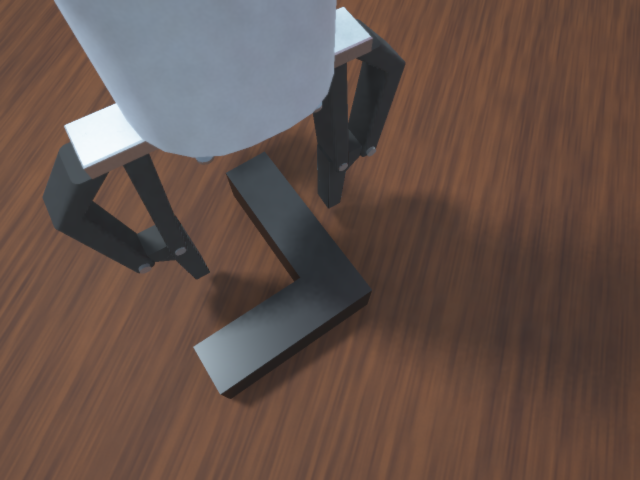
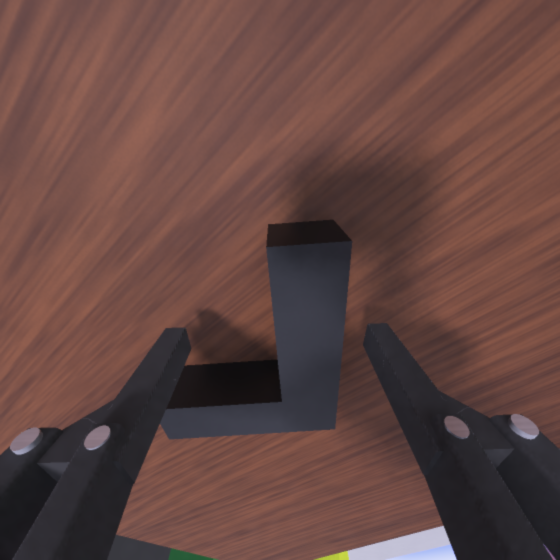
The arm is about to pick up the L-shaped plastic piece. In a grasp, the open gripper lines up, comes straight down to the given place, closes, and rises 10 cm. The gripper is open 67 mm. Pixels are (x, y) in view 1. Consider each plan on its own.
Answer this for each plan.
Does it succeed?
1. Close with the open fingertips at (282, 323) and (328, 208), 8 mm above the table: No.
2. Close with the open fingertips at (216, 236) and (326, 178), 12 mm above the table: Yes.
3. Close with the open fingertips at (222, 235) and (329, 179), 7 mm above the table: Yes.
